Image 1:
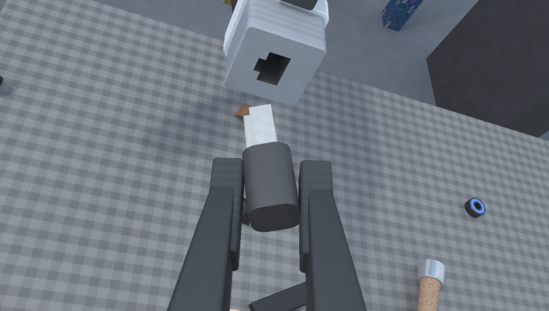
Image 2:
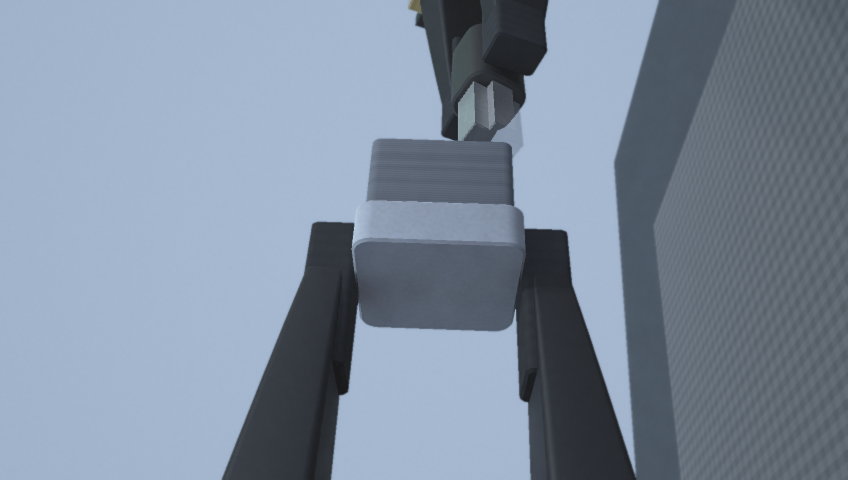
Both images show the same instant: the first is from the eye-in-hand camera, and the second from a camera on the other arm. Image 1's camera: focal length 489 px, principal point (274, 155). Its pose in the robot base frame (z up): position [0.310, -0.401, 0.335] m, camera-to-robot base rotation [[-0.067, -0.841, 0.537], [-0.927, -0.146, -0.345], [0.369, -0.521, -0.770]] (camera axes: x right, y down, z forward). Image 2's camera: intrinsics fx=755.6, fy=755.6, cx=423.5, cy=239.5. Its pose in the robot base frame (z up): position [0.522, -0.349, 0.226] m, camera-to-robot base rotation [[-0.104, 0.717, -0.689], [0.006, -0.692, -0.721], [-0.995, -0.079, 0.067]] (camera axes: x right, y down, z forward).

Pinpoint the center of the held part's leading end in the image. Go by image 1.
(262, 117)

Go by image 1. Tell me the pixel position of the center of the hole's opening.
(273, 69)

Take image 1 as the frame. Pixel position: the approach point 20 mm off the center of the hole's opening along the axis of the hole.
(271, 117)

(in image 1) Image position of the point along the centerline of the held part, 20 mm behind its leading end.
(269, 171)

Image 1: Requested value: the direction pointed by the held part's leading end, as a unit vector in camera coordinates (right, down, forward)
[-0.11, -0.80, 0.59]

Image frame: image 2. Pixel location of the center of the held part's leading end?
(490, 145)

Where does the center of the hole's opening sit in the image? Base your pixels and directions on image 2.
(440, 184)

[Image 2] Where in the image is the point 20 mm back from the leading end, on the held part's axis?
(487, 89)

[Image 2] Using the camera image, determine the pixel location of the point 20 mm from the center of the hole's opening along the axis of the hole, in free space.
(443, 112)

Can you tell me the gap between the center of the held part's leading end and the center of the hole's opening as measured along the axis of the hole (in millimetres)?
11.3

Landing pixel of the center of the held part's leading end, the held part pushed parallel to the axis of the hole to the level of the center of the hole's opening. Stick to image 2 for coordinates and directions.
(491, 187)

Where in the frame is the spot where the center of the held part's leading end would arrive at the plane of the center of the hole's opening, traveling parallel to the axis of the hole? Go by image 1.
(263, 91)

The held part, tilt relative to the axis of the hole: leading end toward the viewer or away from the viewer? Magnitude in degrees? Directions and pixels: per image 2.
7.7 deg toward

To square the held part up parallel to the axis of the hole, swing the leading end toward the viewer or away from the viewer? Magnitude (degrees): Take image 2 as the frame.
7.7 deg away

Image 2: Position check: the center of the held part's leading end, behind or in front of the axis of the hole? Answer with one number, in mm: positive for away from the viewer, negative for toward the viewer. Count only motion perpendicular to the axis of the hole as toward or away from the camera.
1.0

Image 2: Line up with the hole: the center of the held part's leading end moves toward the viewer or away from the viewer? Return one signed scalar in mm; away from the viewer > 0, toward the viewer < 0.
-1.0

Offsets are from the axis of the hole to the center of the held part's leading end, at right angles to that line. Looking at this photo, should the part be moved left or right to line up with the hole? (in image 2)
It should be moved left.

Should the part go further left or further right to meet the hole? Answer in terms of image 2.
left

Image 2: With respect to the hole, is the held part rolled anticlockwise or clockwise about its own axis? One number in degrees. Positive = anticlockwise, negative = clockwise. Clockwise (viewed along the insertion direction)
28.4

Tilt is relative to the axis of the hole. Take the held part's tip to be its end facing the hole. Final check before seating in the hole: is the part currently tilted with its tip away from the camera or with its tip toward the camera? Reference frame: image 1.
It is tilted with its tip 2.1° toward the camera.

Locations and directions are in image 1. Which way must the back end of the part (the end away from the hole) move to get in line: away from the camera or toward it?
Toward it
